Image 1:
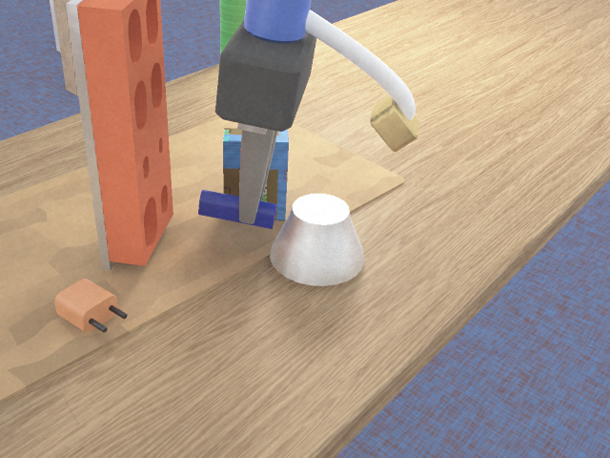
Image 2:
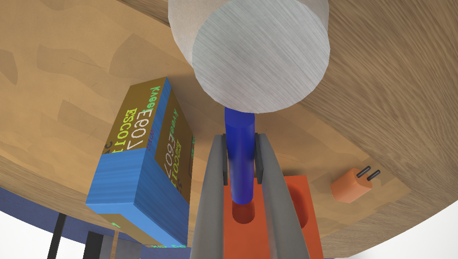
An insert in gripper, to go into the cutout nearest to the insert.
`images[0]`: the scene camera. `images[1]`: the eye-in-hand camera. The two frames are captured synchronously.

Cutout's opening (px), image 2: [243, 208]
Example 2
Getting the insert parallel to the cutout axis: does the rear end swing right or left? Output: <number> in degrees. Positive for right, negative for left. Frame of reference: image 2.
3
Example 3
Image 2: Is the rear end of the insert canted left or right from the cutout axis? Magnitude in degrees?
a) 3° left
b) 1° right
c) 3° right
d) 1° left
a
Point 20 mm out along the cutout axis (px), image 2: [244, 197]
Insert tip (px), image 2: [241, 190]
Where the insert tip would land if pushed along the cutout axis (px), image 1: [165, 197]
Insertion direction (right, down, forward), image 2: [0.01, 0.68, 0.73]
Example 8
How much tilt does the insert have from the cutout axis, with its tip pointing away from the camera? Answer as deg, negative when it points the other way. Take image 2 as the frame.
-6
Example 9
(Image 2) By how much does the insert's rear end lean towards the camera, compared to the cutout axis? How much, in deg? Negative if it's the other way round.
-6
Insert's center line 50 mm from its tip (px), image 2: [240, 135]
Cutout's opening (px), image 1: [164, 199]
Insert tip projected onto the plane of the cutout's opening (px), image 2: [240, 209]
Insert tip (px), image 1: [200, 202]
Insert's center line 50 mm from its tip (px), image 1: [257, 213]
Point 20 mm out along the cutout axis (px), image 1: [187, 202]
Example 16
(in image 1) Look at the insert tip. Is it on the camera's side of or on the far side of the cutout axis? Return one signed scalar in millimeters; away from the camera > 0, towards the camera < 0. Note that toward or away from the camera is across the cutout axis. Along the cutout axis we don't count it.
1.4
